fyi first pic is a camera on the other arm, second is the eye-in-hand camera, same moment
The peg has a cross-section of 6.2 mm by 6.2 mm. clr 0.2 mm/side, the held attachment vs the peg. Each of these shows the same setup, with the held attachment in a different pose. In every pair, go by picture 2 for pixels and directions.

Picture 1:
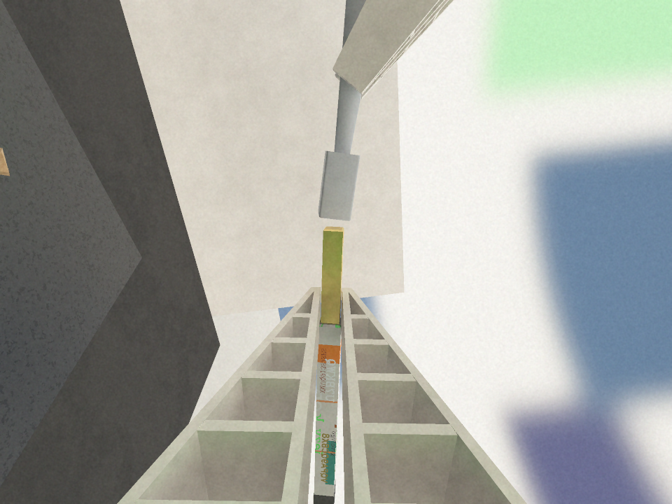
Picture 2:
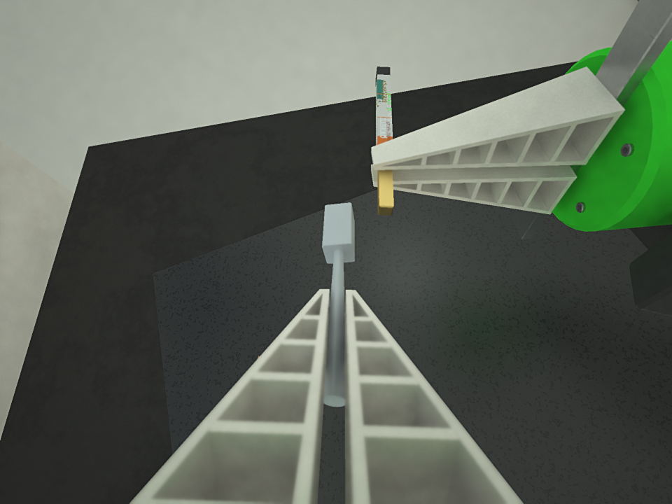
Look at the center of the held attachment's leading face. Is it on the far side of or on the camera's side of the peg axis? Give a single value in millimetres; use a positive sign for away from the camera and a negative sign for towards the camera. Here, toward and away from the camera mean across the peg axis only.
+0.6
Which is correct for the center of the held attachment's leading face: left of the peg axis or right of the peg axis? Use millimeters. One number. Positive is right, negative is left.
-19.7
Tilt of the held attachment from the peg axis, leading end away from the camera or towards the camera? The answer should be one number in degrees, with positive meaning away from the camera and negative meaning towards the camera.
+5.6

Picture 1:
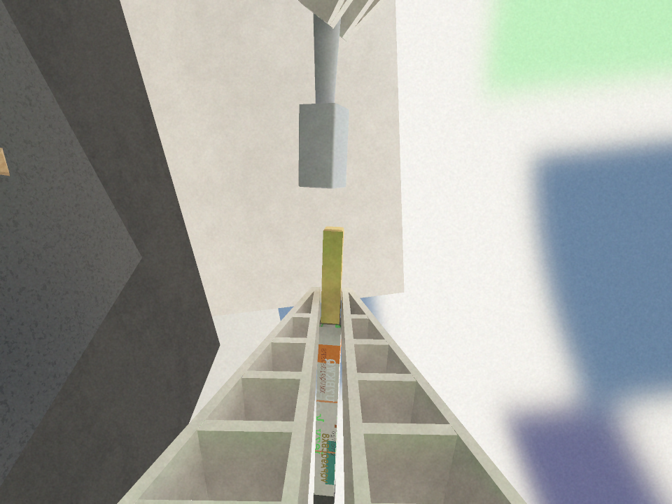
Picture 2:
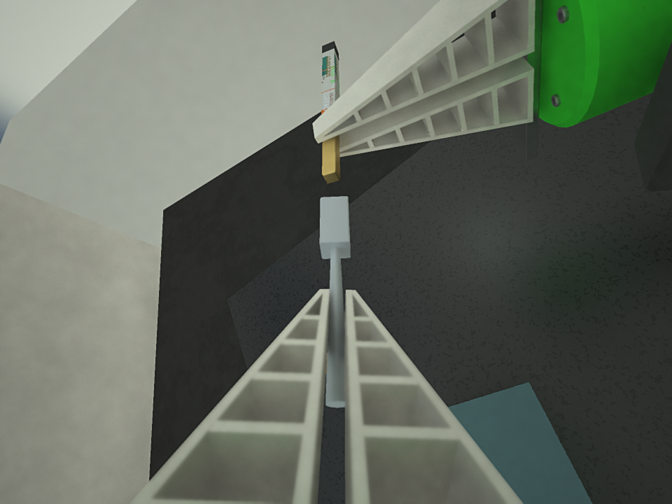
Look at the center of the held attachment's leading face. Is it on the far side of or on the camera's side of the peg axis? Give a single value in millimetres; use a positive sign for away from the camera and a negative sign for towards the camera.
+3.6
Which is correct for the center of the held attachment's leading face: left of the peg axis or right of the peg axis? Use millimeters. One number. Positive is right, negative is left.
+1.4
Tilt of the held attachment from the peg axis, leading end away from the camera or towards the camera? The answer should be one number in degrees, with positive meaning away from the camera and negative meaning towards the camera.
-0.1
